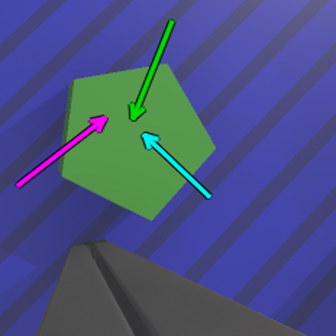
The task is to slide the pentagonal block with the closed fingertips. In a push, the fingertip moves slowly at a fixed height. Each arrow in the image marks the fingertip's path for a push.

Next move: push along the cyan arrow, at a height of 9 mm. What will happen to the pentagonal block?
It slides, and turns counterclockwise by about 10° (seen from above).
